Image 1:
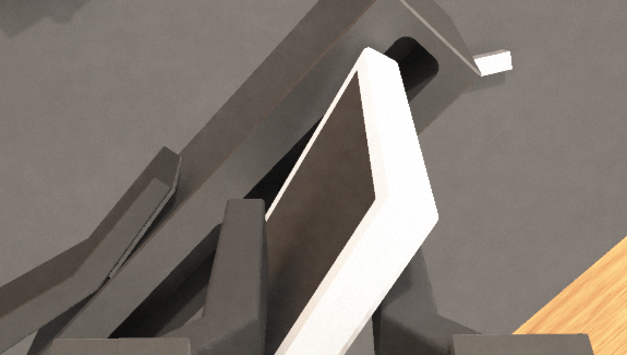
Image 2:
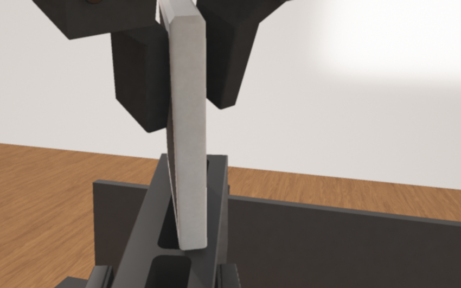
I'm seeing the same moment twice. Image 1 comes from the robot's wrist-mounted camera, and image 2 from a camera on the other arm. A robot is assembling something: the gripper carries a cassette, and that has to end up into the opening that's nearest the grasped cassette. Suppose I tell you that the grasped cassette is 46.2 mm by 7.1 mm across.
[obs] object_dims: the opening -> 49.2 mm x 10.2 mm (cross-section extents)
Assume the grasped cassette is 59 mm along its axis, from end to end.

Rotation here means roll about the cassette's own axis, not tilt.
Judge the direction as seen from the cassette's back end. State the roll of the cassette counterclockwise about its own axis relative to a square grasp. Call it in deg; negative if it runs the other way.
-29.2
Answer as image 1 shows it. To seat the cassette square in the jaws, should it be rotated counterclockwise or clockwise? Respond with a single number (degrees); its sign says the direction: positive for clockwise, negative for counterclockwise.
-29.2
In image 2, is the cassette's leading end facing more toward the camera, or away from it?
away
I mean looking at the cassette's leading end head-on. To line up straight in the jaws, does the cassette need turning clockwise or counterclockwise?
clockwise
